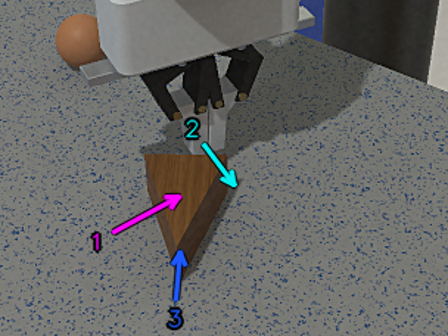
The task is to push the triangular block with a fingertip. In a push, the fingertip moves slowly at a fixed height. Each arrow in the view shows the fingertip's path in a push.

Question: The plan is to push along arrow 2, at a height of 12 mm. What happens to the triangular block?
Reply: It slides, and turns clockwise by about 30° (seen from above).

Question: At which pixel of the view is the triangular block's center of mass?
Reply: (183, 202)

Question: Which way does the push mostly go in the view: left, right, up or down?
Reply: down

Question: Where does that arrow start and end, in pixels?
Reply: From (204, 144) to (234, 184)
